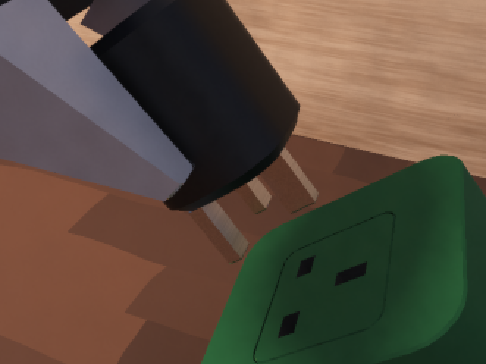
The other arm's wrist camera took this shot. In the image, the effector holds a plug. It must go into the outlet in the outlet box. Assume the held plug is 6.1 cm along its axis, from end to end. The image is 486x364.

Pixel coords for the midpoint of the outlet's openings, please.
(326, 283)

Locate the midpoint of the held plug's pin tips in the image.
(281, 216)

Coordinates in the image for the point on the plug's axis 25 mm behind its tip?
(223, 139)

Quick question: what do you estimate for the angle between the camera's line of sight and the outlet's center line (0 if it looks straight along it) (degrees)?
60.3

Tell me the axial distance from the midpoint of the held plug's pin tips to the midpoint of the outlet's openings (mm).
22

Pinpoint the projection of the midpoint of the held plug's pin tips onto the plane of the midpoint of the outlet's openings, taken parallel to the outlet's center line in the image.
(328, 275)

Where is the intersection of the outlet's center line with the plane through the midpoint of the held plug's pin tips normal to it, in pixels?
(278, 223)

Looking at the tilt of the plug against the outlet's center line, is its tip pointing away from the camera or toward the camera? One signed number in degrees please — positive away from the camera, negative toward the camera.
-2.3

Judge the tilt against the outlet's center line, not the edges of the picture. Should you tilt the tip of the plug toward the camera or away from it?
away

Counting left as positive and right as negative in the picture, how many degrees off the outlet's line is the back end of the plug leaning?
-1.6°

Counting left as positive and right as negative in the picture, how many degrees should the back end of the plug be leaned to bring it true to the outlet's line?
1.6°

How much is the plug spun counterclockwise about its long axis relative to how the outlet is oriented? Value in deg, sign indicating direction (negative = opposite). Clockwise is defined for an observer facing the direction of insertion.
0.7
